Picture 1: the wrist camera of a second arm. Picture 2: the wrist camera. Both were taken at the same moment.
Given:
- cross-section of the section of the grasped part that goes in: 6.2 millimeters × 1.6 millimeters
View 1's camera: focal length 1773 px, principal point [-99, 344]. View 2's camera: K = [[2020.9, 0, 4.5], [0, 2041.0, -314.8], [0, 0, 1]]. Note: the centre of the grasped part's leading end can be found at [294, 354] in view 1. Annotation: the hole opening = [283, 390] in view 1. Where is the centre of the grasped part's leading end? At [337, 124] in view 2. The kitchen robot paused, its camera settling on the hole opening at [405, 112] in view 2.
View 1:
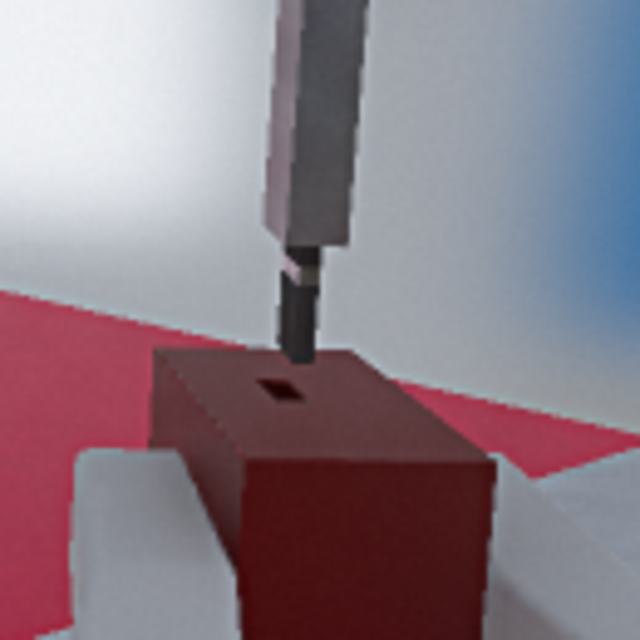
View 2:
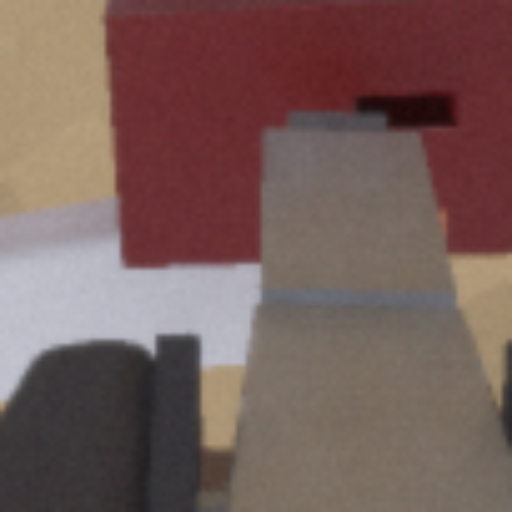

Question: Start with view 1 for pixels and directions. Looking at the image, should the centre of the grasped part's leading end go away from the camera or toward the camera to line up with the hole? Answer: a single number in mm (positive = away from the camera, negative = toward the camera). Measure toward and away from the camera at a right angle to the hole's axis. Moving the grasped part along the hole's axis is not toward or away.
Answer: 5

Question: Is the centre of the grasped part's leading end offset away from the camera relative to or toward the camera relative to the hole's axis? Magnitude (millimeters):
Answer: 5 mm toward

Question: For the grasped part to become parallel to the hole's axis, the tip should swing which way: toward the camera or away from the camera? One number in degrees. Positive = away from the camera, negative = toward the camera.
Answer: -1

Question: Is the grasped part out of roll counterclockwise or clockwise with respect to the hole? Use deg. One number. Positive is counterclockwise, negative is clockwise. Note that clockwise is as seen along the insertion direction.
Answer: -3
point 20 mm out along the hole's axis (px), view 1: [300, 141]
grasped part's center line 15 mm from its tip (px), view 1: [309, 161]
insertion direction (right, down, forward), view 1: [-0.02, 0.98, 0.21]
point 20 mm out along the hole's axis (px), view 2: [435, 208]
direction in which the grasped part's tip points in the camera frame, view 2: [0.13, -0.07, 0.99]
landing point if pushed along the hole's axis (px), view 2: [333, 107]
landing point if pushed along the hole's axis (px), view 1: [291, 405]
